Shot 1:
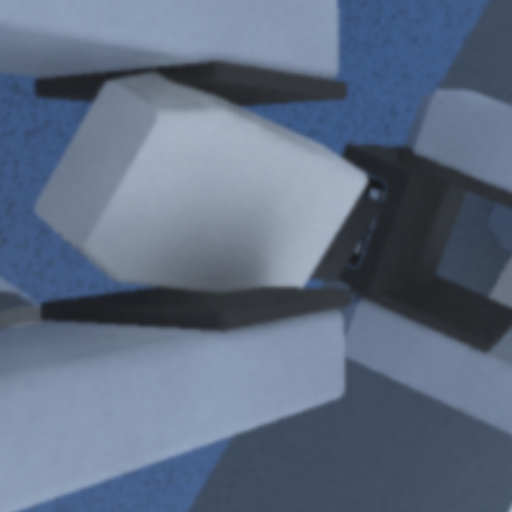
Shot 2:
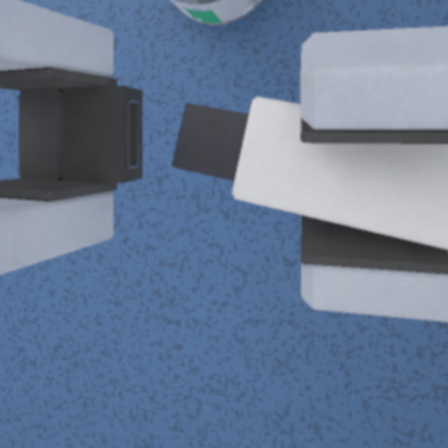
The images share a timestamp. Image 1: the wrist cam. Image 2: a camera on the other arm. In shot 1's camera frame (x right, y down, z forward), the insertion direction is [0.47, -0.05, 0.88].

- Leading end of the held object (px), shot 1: (346, 235)
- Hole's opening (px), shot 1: (356, 219)
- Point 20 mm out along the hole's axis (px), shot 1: (278, 226)
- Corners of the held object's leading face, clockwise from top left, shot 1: (357, 187), (384, 205), (335, 283), (310, 265)
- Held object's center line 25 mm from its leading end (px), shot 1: (250, 207)
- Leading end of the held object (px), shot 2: (181, 135)
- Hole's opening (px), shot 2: (133, 134)
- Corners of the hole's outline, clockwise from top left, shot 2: (129, 101), (137, 103), (137, 165), (129, 167)
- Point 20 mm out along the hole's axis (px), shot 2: (233, 134)
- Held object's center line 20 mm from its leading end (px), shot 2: (290, 158)
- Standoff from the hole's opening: 11.0 mm
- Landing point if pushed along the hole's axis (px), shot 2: (125, 135)
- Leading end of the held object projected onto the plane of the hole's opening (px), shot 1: (385, 231)
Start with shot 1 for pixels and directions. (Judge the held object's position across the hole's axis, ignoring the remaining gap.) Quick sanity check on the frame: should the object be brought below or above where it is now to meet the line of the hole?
Above
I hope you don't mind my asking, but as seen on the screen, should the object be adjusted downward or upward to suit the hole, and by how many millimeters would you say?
Upward, 2.1 mm
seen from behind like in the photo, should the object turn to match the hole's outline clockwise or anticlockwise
anticlockwise
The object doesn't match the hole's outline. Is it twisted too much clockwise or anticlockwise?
clockwise
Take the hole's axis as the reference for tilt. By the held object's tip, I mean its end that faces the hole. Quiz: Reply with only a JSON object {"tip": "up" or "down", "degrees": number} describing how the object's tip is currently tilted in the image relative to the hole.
{"tip": "down", "degrees": 10}
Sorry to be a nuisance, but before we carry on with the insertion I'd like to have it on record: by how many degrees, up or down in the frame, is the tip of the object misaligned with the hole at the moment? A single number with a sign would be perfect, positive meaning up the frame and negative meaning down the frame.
-10°
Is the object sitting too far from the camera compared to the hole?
No
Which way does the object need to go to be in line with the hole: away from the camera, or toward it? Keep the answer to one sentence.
It needs to go away from the camera.
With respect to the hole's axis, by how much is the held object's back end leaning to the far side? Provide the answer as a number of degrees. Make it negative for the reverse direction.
-6
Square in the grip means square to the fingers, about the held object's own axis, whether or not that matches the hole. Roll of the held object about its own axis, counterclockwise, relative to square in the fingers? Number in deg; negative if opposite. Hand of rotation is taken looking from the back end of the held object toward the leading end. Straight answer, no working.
-32
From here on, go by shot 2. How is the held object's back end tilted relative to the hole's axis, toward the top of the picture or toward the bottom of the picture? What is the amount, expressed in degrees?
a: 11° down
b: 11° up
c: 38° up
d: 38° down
a
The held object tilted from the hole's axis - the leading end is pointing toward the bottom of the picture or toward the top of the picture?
Up
